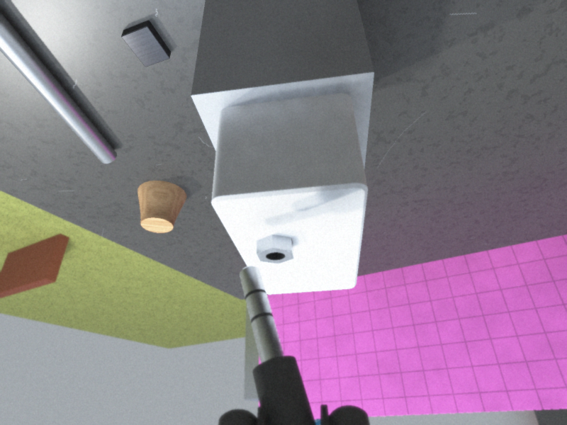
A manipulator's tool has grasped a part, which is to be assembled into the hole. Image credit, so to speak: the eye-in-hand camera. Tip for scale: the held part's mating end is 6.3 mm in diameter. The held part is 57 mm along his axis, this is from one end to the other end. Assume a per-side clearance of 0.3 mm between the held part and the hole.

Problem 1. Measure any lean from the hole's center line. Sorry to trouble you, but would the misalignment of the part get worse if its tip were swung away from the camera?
Yes
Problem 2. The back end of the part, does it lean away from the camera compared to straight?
No
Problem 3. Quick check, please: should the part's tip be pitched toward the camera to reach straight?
Yes
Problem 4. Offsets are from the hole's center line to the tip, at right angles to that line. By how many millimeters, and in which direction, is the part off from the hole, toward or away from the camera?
13 mm toward the camera
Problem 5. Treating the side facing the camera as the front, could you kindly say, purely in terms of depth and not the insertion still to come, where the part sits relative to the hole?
In front of it
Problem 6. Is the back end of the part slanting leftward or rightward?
It slants rightward.
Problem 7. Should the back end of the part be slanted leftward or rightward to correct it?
It should be slanted leftward.
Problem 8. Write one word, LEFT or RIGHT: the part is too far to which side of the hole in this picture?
LEFT
